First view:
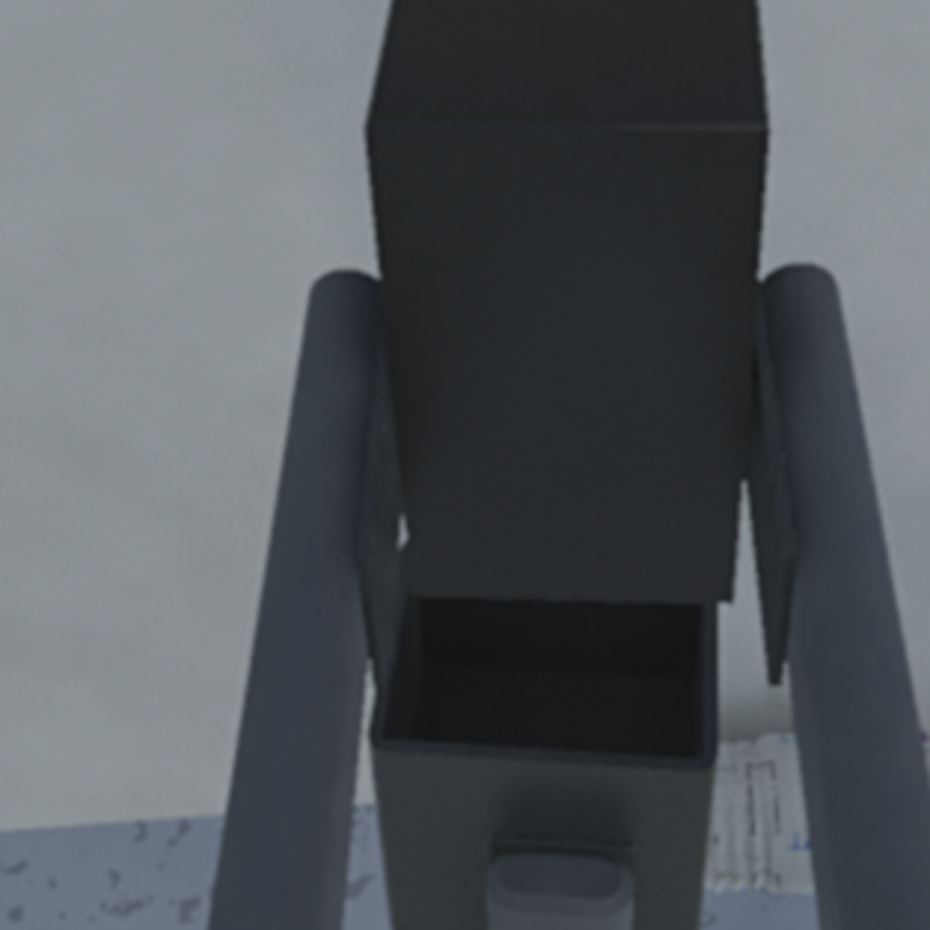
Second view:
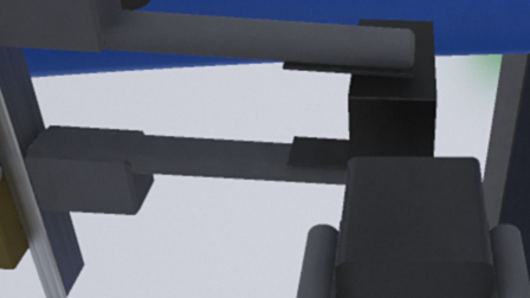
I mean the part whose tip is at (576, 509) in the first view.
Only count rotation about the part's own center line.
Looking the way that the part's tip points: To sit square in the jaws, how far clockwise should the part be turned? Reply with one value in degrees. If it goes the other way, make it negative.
-2

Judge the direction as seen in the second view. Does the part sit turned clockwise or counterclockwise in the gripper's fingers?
Counterclockwise
